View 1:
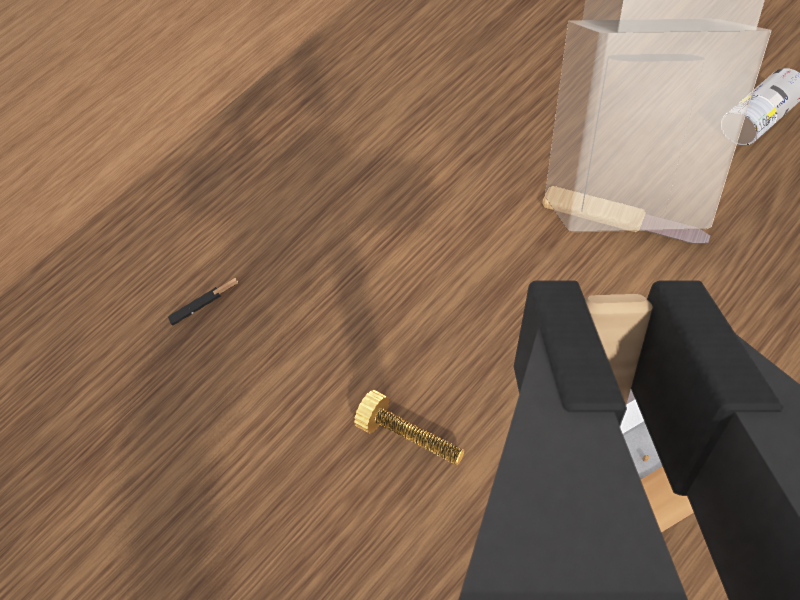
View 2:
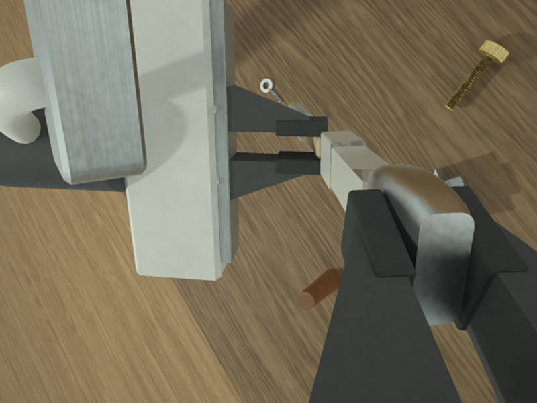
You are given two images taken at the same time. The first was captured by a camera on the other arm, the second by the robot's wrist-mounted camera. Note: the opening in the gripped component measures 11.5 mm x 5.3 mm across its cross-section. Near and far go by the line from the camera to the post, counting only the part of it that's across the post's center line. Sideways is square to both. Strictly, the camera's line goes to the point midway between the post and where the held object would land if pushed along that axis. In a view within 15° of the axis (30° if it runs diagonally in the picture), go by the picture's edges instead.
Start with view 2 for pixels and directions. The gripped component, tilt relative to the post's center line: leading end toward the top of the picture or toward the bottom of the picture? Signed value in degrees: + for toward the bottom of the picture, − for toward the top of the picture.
0
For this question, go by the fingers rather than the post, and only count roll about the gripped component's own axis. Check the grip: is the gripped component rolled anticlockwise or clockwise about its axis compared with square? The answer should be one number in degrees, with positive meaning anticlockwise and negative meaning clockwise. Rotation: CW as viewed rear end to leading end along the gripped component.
0
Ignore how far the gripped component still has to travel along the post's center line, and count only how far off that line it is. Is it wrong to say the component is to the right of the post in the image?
No
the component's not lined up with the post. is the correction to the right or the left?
to the left
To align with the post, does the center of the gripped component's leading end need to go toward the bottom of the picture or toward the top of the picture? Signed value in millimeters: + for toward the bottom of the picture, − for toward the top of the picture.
0
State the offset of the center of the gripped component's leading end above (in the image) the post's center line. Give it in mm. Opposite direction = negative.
0
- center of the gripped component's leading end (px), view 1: [622, 212]
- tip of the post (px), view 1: [616, 298]
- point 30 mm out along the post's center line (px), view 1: [666, 79]
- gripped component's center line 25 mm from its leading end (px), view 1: [665, 12]
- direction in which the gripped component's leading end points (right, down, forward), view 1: [0.01, 0.85, 0.52]
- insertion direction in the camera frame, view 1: [0.01, 0.85, 0.52]
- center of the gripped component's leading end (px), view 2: [335, 153]
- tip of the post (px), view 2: [321, 148]
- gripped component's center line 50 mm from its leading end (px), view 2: [365, 187]
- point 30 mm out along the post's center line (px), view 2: [333, 163]
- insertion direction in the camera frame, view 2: [-0.02, -0.33, 0.94]
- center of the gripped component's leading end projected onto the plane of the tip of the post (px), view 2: [330, 148]
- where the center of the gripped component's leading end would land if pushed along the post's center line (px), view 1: [607, 283]
